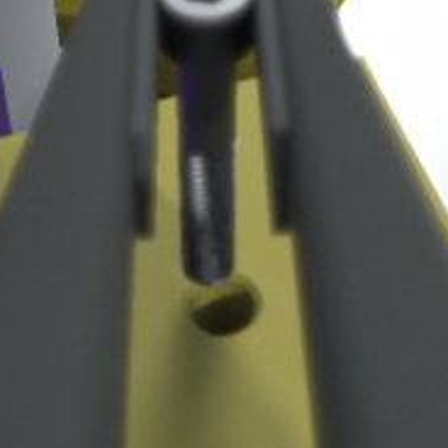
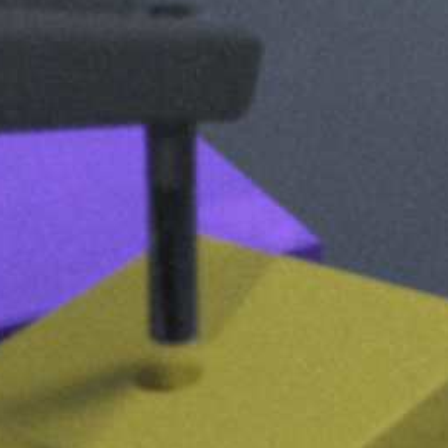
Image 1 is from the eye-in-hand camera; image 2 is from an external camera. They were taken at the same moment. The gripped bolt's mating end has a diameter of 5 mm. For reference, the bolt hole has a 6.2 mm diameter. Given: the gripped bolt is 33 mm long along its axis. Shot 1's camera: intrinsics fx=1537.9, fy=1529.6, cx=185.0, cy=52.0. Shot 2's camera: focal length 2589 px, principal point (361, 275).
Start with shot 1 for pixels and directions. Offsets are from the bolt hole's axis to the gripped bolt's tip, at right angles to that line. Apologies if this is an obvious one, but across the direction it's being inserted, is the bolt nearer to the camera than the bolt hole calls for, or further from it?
further
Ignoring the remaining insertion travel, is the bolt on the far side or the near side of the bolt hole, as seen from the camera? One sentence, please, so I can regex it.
It is on the far side.
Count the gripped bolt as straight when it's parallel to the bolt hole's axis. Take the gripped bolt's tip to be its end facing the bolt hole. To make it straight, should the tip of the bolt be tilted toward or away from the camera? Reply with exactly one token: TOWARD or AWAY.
AWAY
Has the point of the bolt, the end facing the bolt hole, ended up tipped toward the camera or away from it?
Toward the camera
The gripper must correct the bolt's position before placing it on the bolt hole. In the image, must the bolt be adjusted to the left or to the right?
To the right
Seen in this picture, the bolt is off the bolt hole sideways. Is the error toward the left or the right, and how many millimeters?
Toward the left, 1.2 mm
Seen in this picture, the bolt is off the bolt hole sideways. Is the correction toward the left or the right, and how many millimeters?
Toward the right, 1.2 mm
